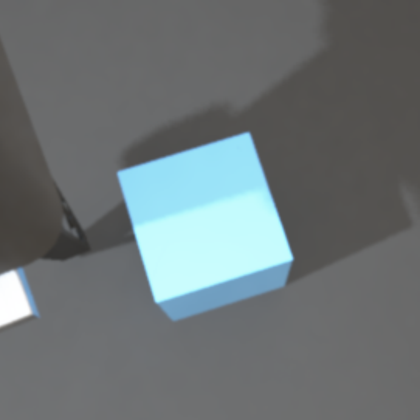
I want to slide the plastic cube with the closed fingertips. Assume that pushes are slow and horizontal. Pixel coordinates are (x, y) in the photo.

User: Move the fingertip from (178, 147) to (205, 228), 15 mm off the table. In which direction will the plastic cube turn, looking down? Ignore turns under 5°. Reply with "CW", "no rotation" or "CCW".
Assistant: no rotation
